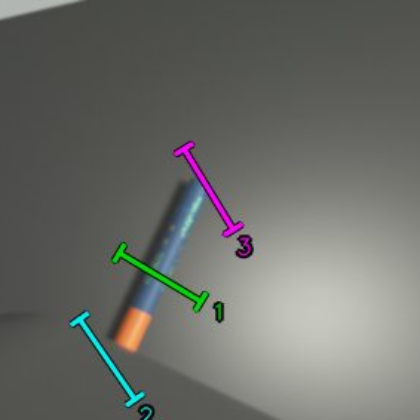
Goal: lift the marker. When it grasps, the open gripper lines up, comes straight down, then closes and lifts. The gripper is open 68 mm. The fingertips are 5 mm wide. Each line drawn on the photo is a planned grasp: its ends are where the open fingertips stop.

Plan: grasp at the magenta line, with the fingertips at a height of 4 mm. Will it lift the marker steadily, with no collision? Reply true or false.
false
